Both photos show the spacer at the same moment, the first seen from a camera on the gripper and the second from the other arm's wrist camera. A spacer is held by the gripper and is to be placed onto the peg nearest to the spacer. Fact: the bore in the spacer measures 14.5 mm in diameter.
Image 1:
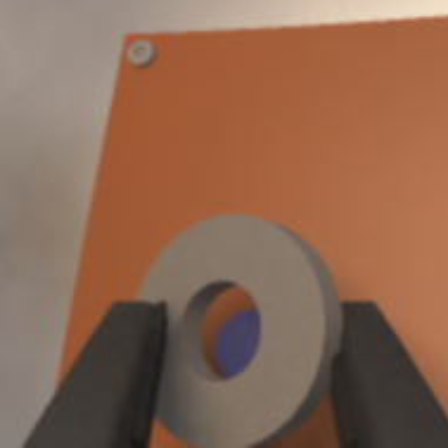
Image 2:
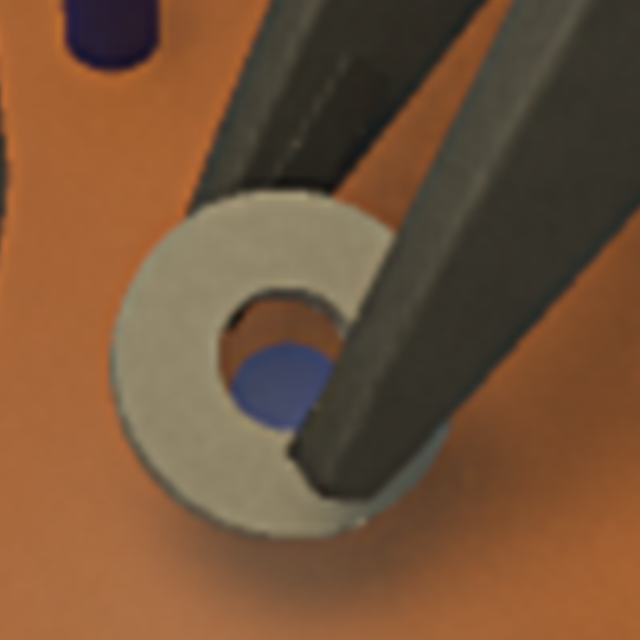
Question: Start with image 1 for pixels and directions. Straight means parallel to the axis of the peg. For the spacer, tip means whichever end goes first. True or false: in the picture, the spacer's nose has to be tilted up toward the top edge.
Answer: False
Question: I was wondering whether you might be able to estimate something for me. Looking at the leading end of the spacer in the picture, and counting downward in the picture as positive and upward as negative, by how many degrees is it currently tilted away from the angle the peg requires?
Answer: -8.9°
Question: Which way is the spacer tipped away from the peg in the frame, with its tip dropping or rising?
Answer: rising
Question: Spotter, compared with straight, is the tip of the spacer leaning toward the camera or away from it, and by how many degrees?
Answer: Toward the camera, 17.2°
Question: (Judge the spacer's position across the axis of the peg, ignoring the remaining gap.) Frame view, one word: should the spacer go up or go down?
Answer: down
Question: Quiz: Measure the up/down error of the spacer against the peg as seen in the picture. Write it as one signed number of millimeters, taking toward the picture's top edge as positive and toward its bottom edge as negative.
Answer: +1 mm
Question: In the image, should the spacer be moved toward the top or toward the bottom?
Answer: Bottom
